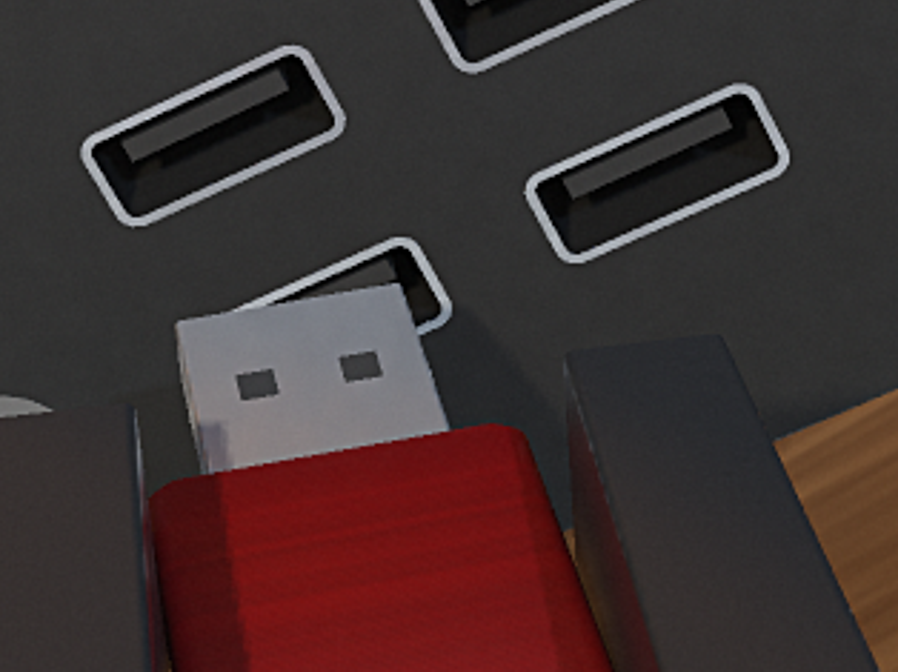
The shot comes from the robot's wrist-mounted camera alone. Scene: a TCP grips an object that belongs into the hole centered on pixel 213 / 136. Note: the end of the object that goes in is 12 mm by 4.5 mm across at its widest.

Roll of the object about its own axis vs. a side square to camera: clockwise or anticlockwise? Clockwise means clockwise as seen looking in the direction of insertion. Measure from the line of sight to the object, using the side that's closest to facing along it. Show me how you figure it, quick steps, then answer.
Across its leading end, its midline runs from [177, 351] to [402, 312]
Square to the camera, that would run from [180, 362] to [400, 300]
So it's rolled about 8° clockwise
=> Clockwise
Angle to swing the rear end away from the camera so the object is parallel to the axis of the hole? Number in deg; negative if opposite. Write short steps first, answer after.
Leading end at [290, 331]
20 mm back along its center line: [374, 634]
If it were straight, that would be at [324, 597]
The difference has a component of 45.8 px further from the camera
At about 17.97 px/mm, that's 45.8 / 17.97 = 2.5 mm
Its rear end leans asin(2.5 / 20) = 7° that way, so its leading end points nearer to the camera
=> -7
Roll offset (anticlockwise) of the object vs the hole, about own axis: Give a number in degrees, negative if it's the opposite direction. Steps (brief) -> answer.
Across its leading end, its midline runs from [177, 351] to [402, 312]
Matched to the hole, that would run from [189, 381] to [392, 281]
So it's rolled about 21° clockwise
=> -21
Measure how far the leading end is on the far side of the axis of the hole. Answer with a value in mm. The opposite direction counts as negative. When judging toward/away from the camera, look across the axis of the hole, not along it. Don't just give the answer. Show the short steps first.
Leading end at [290, 331], hole at [213, 136]
Gap along the axis ≈ 8.1 mm
Pushed straight in, it lands at [279, 244]
Its miss has a component of 113.8 px further from the camera
Scale that way ≈ 15.81 px/mm
Offset = 113.8 / 15.81 = 7.2 mm
=> 7.2
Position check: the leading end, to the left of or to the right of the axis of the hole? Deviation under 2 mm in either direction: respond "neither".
Right
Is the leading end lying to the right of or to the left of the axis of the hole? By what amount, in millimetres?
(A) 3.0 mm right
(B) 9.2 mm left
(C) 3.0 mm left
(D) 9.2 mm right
A
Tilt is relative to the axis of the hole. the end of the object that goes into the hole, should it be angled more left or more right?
right
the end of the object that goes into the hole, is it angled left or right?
left
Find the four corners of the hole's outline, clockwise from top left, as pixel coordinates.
[86, 147], [296, 49], [339, 125], [131, 221]
